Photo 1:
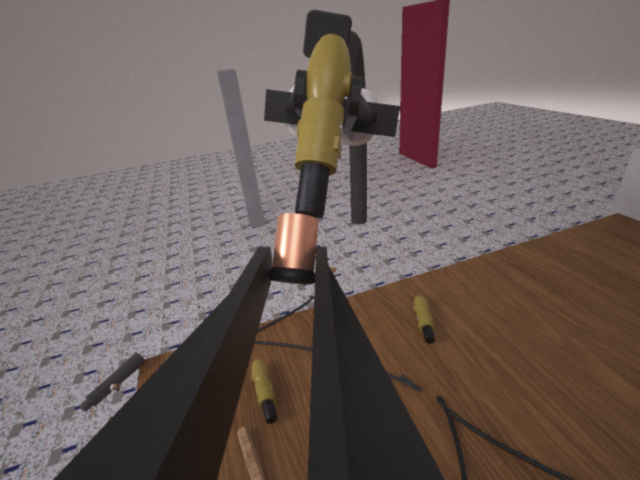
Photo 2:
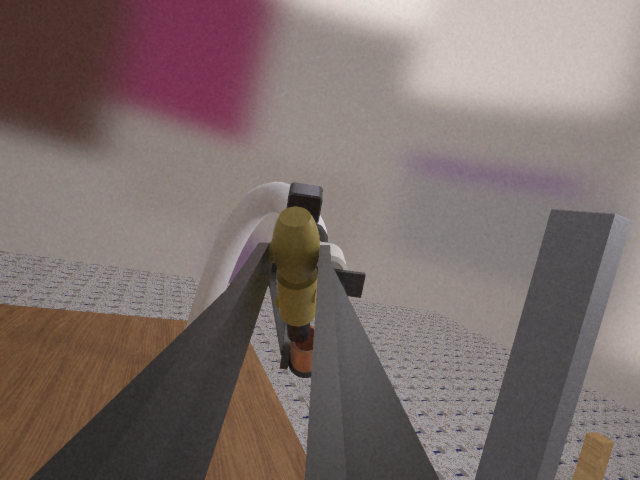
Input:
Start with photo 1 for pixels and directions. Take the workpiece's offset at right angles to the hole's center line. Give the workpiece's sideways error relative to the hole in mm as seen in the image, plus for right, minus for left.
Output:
+4.1 mm
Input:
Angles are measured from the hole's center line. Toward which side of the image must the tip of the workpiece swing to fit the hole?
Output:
Right
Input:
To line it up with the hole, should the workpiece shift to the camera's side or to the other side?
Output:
the other side
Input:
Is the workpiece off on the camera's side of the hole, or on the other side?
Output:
the camera's side
